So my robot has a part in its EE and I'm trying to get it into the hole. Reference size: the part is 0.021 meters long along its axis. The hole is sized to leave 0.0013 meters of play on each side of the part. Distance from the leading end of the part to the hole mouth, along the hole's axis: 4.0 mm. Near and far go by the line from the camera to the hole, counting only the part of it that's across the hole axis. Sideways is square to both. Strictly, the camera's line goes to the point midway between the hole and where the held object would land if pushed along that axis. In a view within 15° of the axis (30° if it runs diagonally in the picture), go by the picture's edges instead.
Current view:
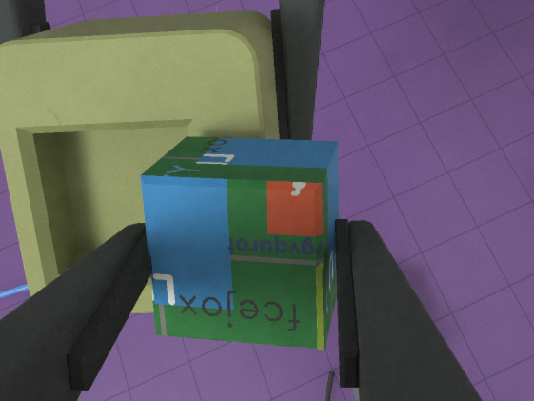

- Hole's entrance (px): (116, 207)
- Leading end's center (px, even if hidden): (265, 208)
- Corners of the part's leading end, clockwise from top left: (193, 139), (333, 144), (335, 275), (203, 266)
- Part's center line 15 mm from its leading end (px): (243, 246)
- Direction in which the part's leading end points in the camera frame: [0.15, -0.25, 0.96]
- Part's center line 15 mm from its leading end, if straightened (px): (253, 246)
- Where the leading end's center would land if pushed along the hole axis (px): (268, 199)
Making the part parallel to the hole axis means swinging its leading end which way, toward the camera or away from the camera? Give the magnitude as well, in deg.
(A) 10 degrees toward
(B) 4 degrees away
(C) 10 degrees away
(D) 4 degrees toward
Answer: B
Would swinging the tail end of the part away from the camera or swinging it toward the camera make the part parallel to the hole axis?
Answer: Toward
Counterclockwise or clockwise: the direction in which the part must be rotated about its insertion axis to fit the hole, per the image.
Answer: counterclockwise
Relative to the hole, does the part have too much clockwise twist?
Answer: Yes.
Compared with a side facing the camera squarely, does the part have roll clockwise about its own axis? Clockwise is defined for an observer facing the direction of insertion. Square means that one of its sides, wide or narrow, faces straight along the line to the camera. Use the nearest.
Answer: No
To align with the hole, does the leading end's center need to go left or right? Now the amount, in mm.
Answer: 24.6 mm left
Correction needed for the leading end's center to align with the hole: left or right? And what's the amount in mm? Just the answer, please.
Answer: 24.6 mm left
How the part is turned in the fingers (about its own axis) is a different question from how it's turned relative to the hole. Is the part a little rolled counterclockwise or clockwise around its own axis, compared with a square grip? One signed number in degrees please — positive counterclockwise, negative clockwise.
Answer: 0
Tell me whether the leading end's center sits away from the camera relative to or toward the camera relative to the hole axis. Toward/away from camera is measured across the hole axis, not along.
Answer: Toward
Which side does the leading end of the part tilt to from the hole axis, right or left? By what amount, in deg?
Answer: 5 degrees right
